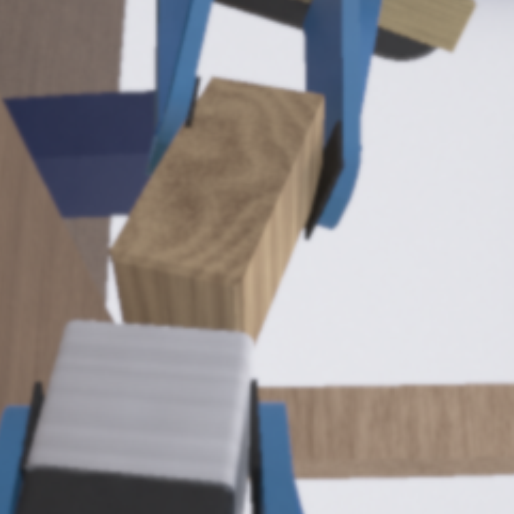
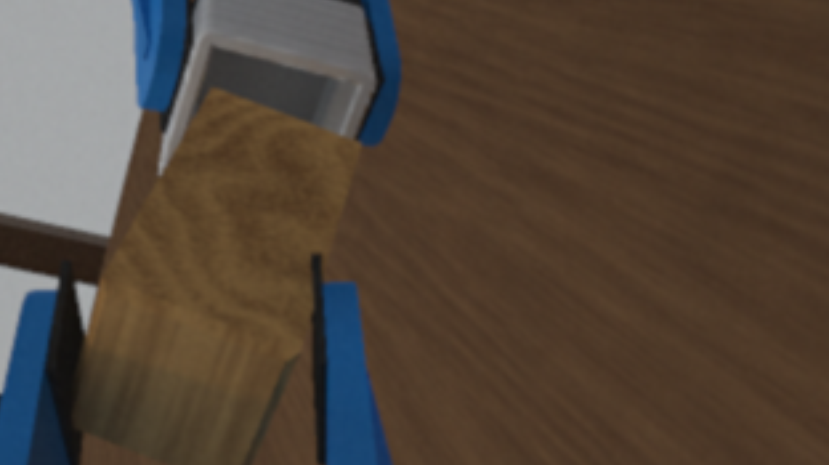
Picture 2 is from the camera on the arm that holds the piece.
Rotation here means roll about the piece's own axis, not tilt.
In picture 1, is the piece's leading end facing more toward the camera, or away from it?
toward
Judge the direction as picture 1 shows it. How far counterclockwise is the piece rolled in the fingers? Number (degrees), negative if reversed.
19
